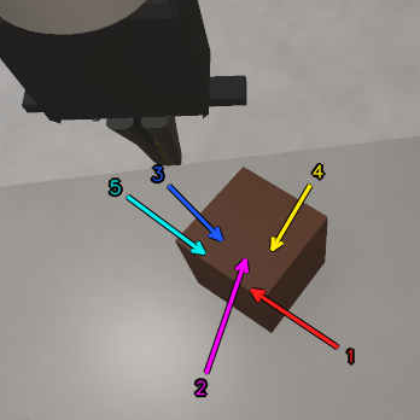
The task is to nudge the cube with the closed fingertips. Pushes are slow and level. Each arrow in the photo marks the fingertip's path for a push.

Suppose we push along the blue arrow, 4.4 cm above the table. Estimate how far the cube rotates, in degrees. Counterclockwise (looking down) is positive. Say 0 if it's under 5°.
16
